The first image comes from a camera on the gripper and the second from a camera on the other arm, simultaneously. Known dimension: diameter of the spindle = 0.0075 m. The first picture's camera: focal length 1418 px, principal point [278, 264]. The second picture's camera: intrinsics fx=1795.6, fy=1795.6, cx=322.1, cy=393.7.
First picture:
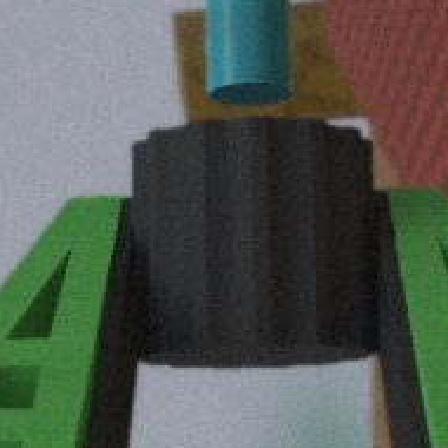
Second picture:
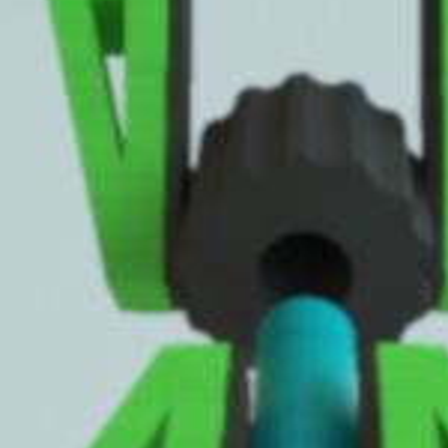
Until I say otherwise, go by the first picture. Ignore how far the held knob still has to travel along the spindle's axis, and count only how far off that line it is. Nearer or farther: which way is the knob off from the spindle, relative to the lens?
Nearer
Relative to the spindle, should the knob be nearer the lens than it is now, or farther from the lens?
Farther
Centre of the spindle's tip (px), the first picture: [250, 94]
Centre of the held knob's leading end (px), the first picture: [252, 146]
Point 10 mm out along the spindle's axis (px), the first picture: [252, 205]
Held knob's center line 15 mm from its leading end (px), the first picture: [256, 320]
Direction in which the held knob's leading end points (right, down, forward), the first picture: [-0.03, -0.99, 0.16]
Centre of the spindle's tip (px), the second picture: [305, 341]
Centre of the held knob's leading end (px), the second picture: [304, 275]
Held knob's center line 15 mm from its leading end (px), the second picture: [306, 199]
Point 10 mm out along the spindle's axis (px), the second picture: [306, 283]
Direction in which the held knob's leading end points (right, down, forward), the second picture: [0.00, 0.50, -0.87]
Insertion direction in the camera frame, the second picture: [0.00, 0.50, -0.87]
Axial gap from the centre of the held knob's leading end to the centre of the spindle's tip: 5.5 mm
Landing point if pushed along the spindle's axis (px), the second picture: [304, 307]
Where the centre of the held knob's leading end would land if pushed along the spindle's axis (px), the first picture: [250, 85]
